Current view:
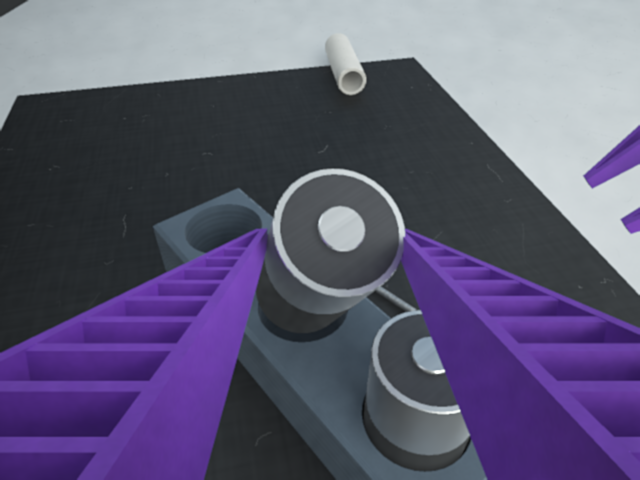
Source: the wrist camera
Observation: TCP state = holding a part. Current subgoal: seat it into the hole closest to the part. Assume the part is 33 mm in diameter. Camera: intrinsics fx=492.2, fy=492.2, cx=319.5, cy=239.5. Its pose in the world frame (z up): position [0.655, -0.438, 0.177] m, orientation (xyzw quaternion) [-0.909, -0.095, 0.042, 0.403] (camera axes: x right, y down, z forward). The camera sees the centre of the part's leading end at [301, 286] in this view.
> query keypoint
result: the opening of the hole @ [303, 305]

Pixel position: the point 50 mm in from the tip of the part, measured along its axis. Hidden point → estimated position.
[331, 243]
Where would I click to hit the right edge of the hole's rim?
[348, 303]
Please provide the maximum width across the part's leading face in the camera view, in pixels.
92 px
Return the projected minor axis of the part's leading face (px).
88 px
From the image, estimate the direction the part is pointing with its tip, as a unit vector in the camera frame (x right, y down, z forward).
[-0.19, 0.32, 0.93]
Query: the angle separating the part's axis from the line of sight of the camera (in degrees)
16°
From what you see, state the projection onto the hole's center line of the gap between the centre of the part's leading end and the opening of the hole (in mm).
15 mm
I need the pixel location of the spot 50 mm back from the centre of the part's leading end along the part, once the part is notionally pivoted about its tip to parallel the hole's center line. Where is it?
[297, 169]
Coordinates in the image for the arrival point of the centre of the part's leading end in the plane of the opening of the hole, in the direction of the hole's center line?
[302, 314]
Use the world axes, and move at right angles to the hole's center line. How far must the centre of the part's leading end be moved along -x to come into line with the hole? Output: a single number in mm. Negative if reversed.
1
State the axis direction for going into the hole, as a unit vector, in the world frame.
[0.00, 0.00, -1.00]
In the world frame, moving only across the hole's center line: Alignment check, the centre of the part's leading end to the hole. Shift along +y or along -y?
+y
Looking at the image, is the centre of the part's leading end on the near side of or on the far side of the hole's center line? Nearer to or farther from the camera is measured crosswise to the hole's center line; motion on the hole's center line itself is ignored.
near side
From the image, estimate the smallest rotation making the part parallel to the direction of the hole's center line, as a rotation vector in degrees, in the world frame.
[-26, -17, 0]
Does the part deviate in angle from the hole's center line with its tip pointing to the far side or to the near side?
far side
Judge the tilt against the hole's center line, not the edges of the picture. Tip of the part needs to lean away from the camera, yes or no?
No
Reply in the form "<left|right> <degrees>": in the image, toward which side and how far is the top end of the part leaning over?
right 10
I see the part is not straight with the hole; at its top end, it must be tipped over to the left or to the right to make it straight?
It must be tipped to the left.
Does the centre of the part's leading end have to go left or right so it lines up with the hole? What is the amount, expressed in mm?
0 mm
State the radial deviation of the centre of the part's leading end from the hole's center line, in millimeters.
4 mm
